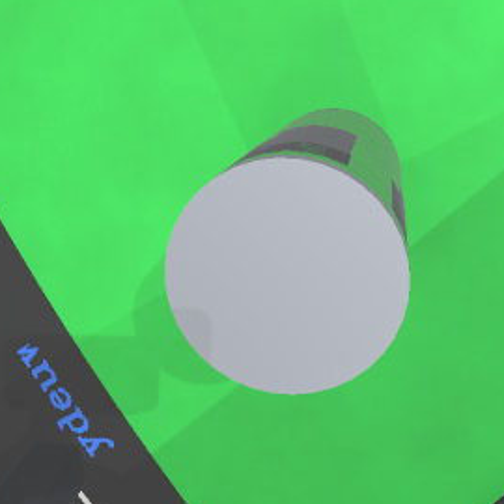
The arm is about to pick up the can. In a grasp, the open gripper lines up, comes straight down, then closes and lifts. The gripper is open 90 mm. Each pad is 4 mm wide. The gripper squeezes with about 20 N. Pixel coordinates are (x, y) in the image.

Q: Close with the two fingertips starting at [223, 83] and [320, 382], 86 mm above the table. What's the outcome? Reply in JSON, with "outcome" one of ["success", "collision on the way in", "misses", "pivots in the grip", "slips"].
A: {"outcome": "success"}
